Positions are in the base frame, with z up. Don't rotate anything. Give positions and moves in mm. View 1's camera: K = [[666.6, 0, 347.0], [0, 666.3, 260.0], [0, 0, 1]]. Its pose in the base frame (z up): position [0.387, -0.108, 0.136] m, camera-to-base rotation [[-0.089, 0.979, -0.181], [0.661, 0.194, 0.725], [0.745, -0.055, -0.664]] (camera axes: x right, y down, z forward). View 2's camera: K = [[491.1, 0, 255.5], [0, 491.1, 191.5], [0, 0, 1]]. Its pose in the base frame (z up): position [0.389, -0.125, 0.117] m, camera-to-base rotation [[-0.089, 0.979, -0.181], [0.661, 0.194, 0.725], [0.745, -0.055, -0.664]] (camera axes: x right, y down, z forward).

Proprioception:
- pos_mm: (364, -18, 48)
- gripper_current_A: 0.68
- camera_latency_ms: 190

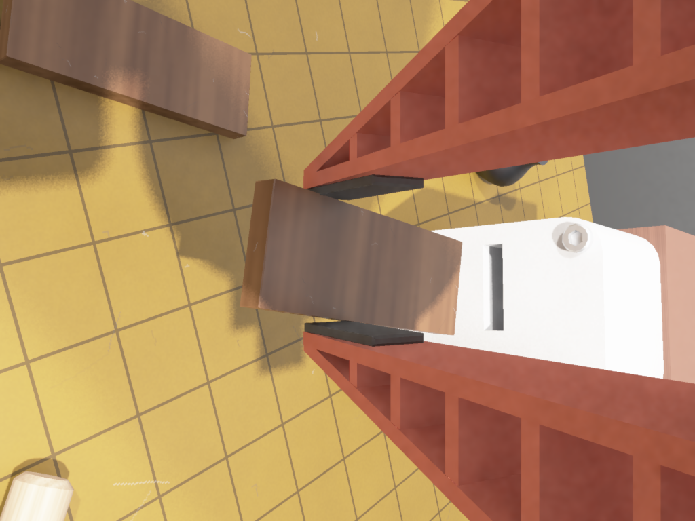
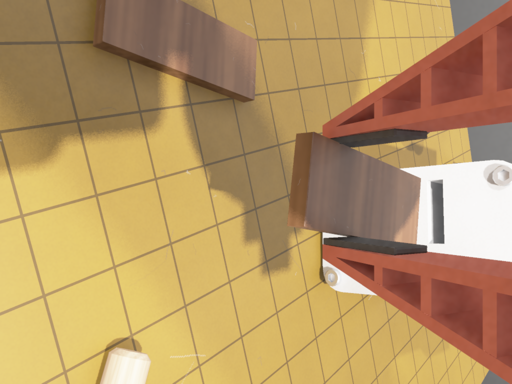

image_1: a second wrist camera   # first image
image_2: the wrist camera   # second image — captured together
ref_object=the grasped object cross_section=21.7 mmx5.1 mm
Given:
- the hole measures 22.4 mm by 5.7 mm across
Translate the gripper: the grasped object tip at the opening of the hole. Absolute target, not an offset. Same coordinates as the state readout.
(360, 3, 47)
